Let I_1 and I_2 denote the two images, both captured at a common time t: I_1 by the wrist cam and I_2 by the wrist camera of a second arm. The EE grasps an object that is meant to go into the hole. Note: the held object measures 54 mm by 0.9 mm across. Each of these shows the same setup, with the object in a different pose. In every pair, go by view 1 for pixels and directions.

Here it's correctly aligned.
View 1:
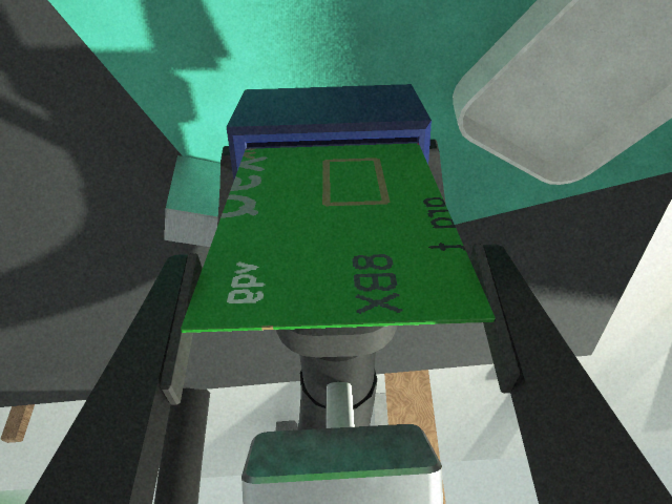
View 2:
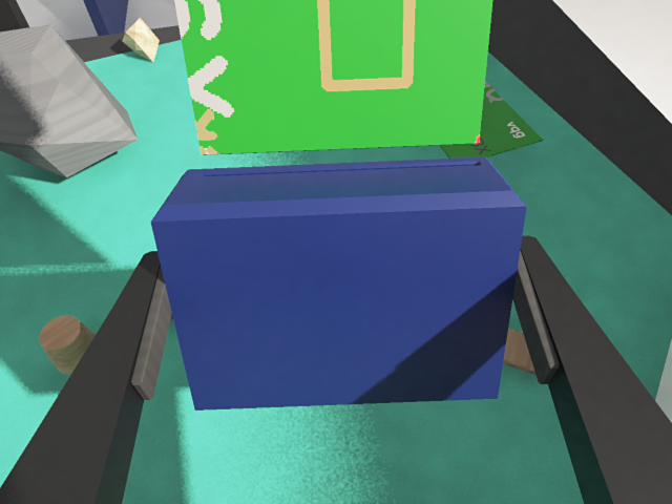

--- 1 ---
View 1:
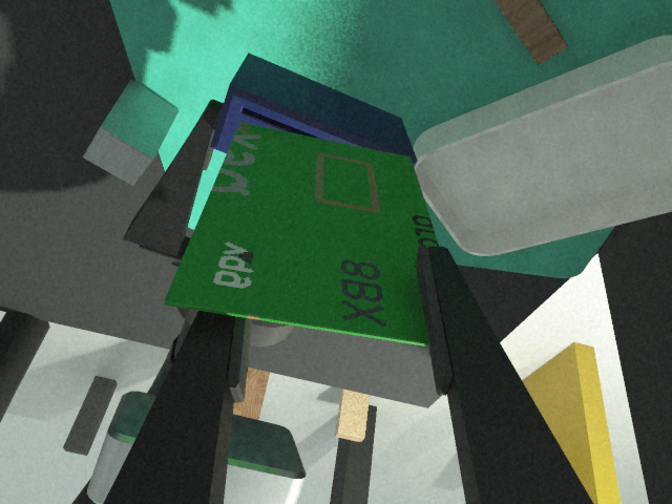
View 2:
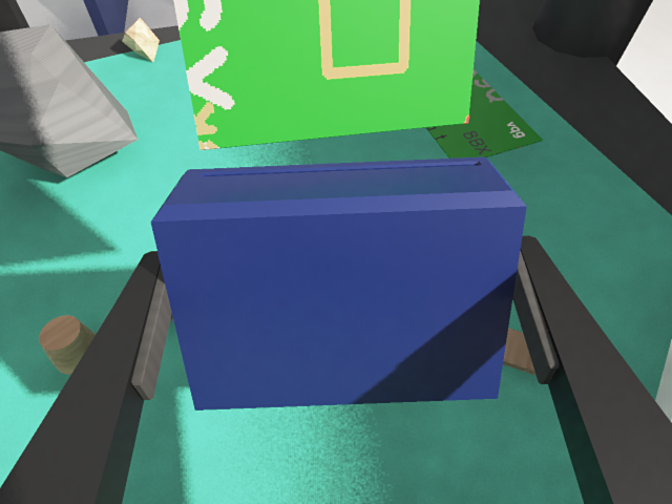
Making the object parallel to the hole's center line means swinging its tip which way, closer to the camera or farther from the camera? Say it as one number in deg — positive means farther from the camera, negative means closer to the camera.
1

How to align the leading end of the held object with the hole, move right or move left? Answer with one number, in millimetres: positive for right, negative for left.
-1.1

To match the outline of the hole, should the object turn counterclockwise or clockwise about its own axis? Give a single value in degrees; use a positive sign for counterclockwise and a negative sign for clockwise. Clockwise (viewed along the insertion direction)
-11

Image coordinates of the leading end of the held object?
[326, 141]

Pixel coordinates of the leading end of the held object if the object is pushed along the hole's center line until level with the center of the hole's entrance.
[326, 134]

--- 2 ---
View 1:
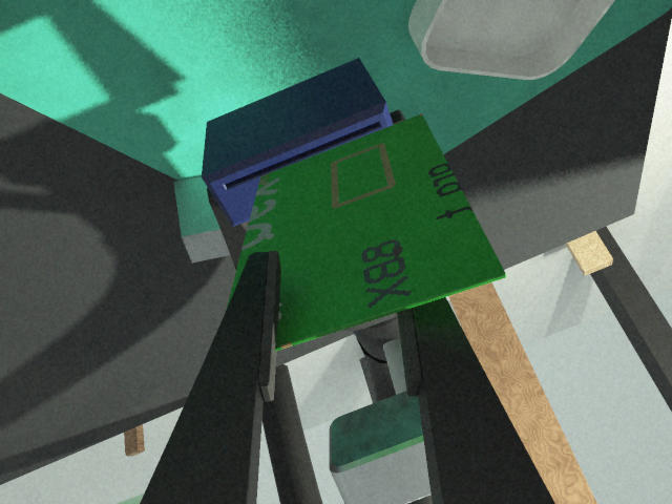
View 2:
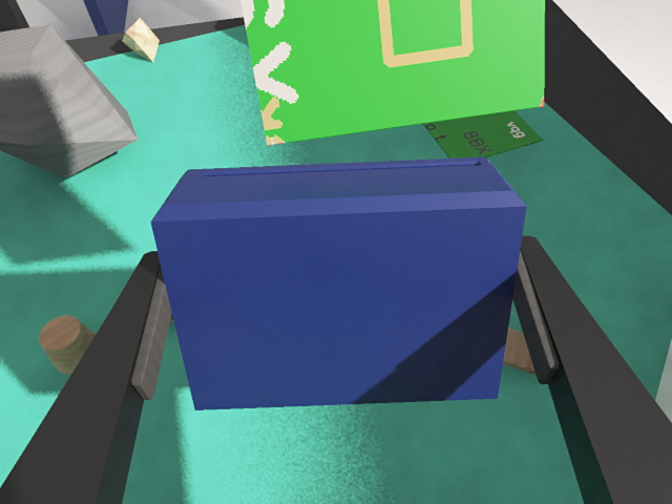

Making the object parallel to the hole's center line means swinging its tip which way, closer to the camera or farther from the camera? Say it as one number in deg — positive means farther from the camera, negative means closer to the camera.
-7

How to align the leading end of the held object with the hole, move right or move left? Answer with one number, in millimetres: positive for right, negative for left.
-12.5

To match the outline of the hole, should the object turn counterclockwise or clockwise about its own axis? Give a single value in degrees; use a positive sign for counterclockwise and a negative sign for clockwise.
-1

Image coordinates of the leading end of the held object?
[339, 146]

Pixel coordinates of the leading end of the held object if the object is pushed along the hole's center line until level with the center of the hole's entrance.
[335, 136]

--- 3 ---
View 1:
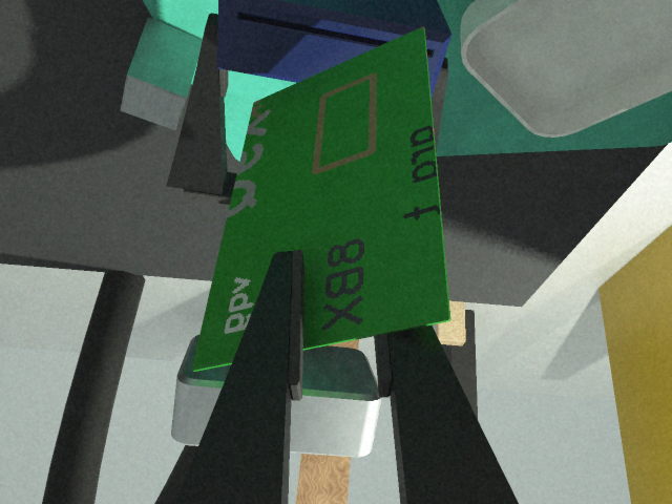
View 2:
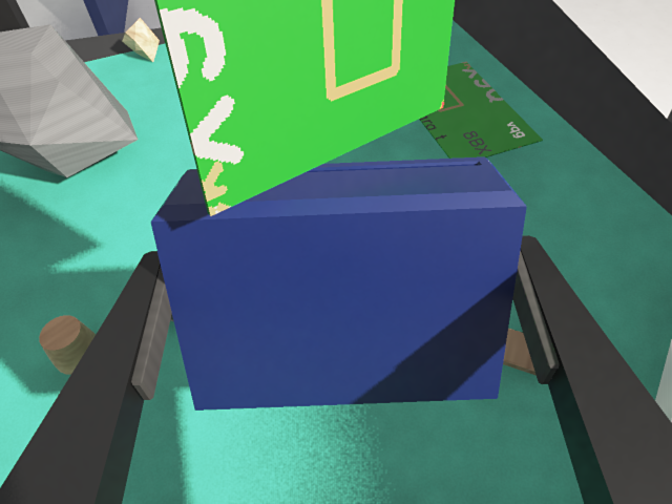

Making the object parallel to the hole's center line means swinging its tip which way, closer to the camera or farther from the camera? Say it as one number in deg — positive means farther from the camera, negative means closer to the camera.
12

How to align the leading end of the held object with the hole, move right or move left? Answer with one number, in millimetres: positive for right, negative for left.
0.9

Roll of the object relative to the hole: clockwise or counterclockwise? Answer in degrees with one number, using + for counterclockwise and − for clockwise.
38

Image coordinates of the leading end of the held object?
[332, 68]

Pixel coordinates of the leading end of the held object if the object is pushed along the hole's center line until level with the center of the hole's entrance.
[333, 60]

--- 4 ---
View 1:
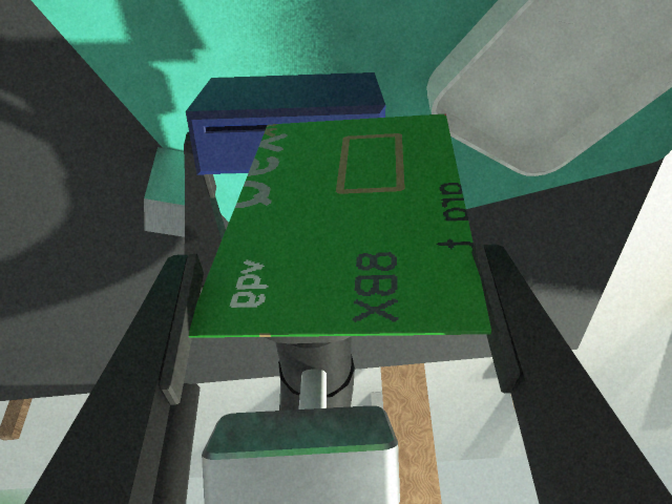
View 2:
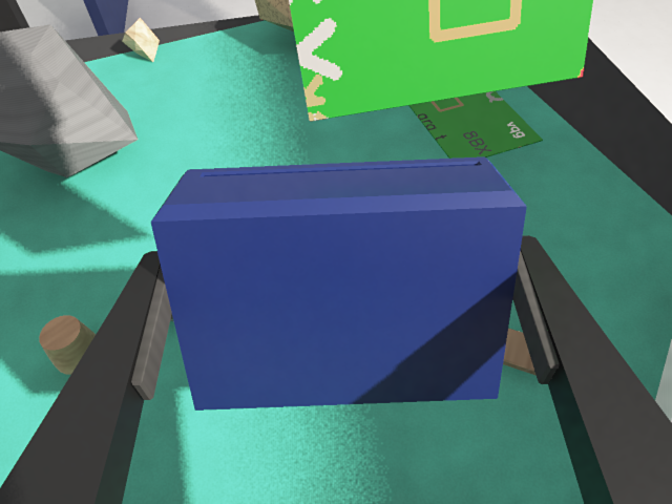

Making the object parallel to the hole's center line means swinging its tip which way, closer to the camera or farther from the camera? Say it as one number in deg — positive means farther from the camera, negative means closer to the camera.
8

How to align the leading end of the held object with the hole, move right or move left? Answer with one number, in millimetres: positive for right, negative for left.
-20.7

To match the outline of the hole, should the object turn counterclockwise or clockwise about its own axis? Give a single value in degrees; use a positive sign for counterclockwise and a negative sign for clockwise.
-4

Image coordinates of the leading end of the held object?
[355, 120]

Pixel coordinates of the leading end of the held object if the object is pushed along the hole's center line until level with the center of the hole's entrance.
[353, 109]

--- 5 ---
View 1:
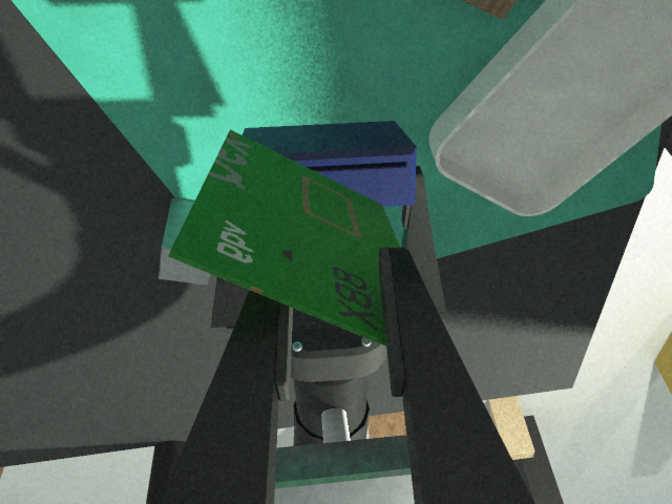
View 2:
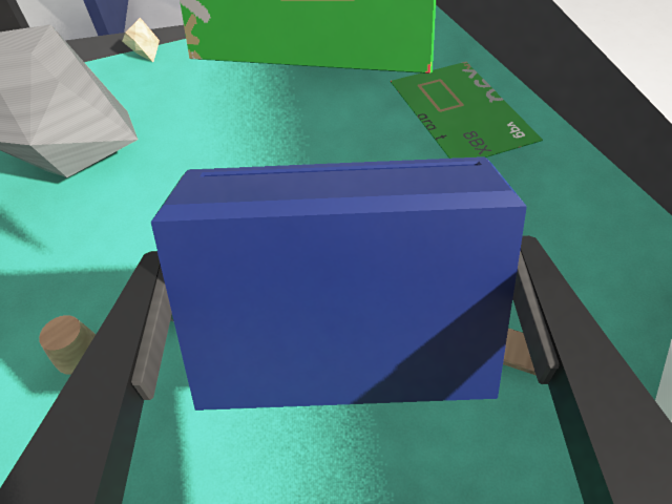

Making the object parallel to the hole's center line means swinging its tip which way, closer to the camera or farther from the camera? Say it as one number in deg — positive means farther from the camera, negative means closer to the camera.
0

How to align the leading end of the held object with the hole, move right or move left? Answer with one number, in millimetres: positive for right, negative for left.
7.0

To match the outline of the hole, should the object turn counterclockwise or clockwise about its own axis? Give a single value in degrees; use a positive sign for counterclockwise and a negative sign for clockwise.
30

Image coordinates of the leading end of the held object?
[308, 169]

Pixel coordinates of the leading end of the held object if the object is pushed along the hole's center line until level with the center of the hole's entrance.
[307, 153]
